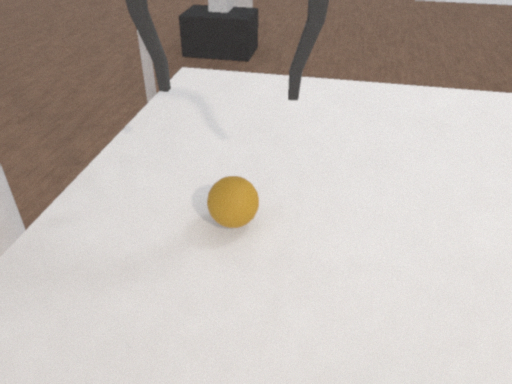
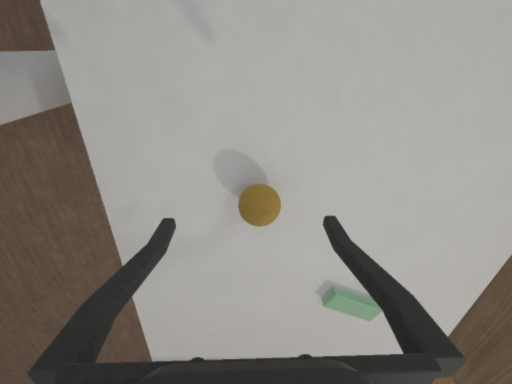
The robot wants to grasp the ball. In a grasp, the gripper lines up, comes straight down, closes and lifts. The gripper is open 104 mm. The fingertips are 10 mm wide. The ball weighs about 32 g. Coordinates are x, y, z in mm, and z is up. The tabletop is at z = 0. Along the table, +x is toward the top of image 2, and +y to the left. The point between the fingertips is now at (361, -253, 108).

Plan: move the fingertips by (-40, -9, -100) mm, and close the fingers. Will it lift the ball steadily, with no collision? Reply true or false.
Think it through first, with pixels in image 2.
Open fingertips: (211, 197) and (302, 195)
Their height above the table: 8 mm
Way in: clear.
The fingers overlap it by 38 mm from their tips.
Width at the pads: 46 mm
Once gripped, the pads press on it head-on.
Weight: about 32 g
Center of mass: (259, 205), 2 mm horizontally from the middle of where it's gripped
The pads can hold that.
Answer: true

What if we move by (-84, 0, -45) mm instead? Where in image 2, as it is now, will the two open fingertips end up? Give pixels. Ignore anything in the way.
(200, 261) and (300, 259)

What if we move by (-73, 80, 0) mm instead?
(93, 294) and (217, 291)

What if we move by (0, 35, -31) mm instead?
(141, 200) and (270, 198)

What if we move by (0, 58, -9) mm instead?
(98, 217) and (241, 215)

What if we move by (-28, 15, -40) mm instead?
(174, 221) and (290, 219)

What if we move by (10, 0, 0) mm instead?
(173, 211) and (325, 209)

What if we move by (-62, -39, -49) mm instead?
(237, 242) and (340, 240)

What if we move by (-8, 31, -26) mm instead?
(146, 212) and (275, 211)
